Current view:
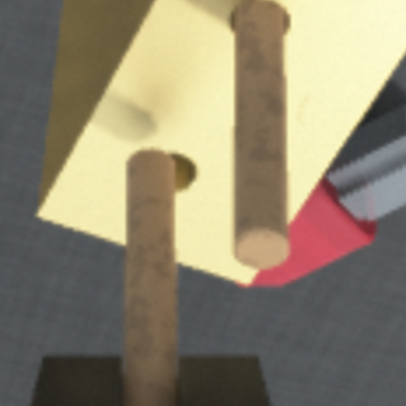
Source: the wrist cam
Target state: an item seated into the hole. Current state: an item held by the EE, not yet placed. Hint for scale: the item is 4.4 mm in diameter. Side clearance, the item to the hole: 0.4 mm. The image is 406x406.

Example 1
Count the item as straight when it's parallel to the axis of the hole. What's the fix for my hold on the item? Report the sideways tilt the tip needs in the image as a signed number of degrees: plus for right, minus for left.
2°
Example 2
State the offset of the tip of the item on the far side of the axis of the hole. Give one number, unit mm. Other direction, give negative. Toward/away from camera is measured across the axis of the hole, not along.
-4.5
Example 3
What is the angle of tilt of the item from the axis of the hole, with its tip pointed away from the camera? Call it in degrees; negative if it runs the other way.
0
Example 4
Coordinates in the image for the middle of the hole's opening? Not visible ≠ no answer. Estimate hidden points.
(169, 173)
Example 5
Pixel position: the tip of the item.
(150, 163)
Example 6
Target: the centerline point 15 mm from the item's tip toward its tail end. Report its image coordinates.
(150, 286)
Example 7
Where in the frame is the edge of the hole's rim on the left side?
(142, 171)
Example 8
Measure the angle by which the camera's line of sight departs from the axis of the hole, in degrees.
44
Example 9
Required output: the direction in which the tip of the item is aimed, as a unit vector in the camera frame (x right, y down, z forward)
[0.00, -0.62, 0.79]
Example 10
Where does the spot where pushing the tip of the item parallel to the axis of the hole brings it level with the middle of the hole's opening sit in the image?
(152, 136)
